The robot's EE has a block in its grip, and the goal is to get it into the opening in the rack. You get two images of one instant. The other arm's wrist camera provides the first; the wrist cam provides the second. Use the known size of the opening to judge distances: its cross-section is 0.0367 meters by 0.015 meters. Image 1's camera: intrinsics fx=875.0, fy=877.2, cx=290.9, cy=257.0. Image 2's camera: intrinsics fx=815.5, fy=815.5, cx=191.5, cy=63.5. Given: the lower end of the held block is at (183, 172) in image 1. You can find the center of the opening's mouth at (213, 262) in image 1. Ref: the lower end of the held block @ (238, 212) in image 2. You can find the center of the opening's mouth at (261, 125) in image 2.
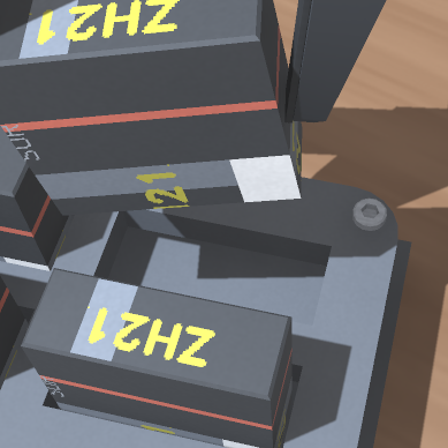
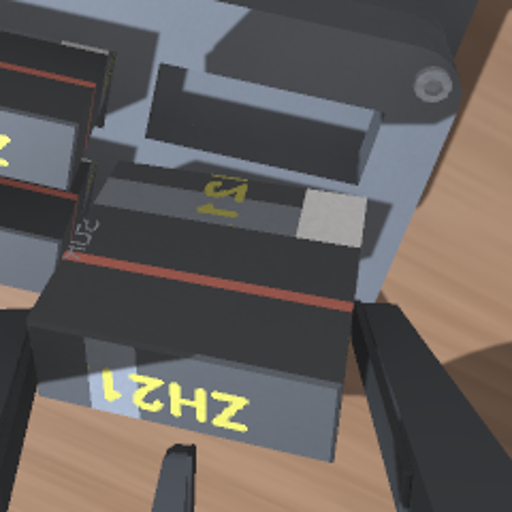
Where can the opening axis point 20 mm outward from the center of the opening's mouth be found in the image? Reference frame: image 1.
(202, 193)
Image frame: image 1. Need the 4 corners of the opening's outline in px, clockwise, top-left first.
(121, 205), (331, 246), (312, 325), (91, 279)
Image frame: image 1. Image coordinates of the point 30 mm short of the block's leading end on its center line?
(114, 16)
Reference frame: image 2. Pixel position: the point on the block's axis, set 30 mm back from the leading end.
(178, 388)
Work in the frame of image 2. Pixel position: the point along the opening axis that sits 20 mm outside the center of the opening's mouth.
(256, 203)
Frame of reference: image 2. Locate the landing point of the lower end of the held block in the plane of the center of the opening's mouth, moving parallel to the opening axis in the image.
(247, 119)
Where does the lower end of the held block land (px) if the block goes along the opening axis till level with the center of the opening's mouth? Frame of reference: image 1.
(199, 256)
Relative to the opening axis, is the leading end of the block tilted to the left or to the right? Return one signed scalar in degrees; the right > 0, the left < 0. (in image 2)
9
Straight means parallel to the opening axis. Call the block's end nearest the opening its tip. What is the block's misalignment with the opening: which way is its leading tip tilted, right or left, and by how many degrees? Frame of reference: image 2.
Right, 9 degrees
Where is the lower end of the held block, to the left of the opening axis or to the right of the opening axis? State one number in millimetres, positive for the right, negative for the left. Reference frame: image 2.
-2.4
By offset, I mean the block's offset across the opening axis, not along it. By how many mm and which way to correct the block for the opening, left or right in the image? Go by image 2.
2.4 mm right
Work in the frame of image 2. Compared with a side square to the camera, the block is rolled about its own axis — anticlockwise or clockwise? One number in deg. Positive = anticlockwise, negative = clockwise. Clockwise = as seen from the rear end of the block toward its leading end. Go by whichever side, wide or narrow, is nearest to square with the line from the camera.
14
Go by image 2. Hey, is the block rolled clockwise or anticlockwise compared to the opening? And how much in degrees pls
Anticlockwise, 12°
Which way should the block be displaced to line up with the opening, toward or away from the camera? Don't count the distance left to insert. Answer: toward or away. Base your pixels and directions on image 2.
away
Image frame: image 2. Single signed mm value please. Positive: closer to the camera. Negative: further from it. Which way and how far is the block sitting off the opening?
1.0
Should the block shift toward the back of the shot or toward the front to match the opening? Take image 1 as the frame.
Toward the front
